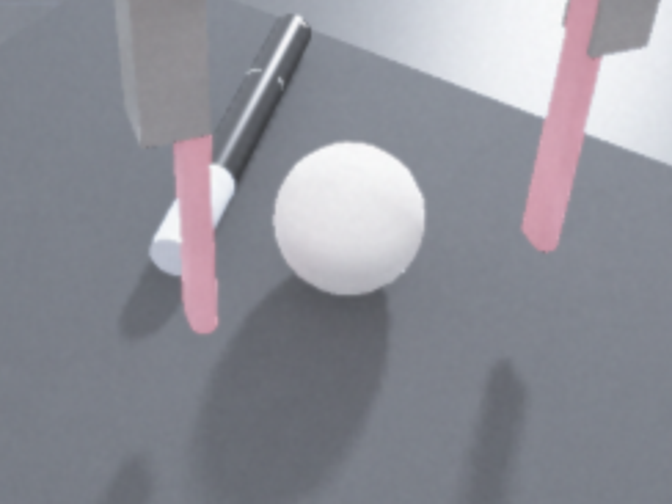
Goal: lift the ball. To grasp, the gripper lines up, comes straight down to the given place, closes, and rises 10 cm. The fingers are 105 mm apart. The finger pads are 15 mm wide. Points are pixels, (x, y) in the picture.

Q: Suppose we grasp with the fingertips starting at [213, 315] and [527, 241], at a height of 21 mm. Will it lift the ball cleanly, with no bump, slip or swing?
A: No
